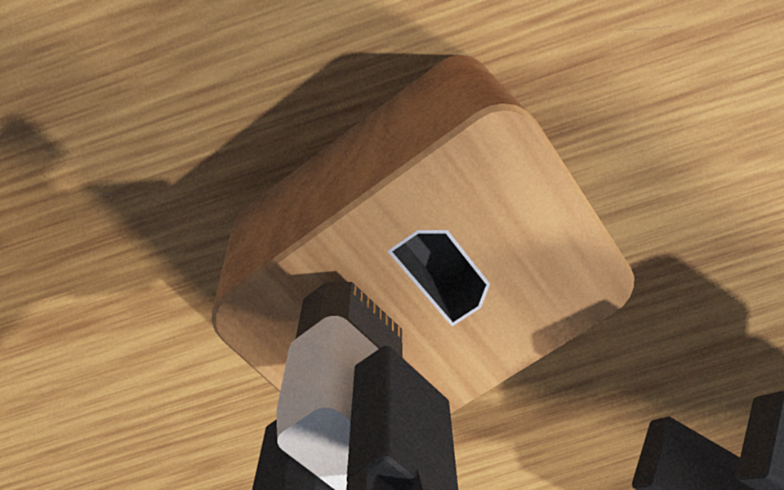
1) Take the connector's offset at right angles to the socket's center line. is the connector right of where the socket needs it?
no

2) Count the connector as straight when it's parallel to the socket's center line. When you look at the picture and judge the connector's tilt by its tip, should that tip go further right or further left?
The tip should go further left.

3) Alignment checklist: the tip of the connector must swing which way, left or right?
left

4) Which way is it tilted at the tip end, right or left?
right

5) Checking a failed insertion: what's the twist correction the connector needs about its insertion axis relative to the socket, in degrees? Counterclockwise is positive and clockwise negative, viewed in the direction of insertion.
-5°

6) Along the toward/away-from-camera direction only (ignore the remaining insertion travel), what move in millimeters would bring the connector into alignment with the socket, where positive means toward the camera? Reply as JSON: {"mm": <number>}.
{"mm": 4}

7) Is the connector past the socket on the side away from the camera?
Yes
